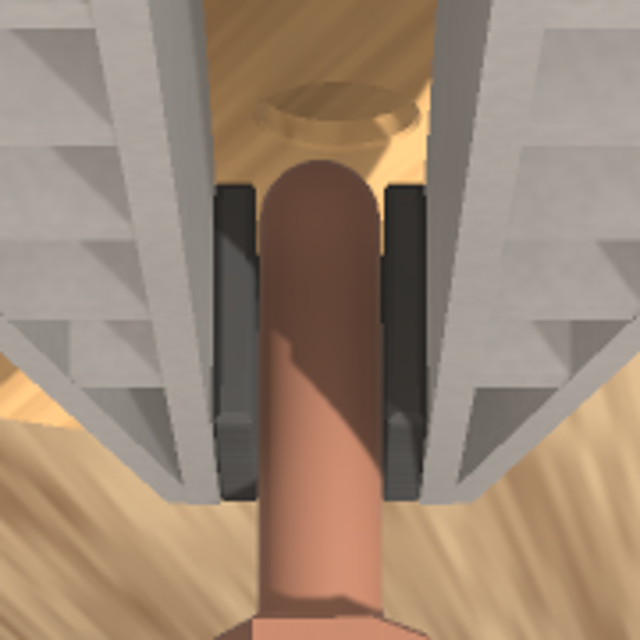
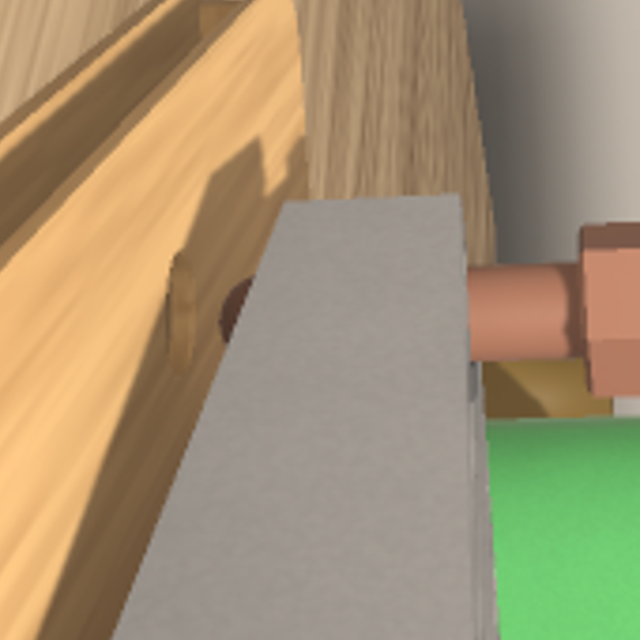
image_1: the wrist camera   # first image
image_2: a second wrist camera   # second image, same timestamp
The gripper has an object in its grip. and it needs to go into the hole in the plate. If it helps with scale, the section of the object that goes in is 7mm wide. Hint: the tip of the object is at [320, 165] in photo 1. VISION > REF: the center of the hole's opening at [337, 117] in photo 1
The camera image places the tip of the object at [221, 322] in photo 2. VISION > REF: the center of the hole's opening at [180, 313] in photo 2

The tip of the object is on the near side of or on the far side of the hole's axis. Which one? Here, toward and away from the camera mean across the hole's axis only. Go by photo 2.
Far side
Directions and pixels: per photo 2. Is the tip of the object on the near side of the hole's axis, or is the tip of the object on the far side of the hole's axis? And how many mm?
1 mm to the far side
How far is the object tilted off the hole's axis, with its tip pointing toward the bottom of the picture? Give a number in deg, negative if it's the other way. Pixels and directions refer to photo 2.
0
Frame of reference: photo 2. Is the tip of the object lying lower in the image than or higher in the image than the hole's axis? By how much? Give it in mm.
1 mm lower
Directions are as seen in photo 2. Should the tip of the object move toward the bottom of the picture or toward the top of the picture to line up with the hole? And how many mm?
1 mm up
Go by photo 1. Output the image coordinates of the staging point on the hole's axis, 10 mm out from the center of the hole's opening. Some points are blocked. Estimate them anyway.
[337, 277]
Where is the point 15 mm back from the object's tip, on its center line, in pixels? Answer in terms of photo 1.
[320, 409]
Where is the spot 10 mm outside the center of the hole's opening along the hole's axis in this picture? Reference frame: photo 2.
[307, 309]
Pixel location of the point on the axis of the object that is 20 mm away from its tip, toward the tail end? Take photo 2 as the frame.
[476, 313]
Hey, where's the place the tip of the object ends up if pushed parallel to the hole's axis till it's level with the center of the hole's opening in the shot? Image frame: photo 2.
[182, 323]
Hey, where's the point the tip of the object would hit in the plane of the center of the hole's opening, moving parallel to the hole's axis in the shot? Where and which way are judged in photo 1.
[320, 117]
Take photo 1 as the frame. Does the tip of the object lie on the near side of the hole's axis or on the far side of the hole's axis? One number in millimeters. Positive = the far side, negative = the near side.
0
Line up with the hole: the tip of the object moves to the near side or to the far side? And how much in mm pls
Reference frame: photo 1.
0 mm
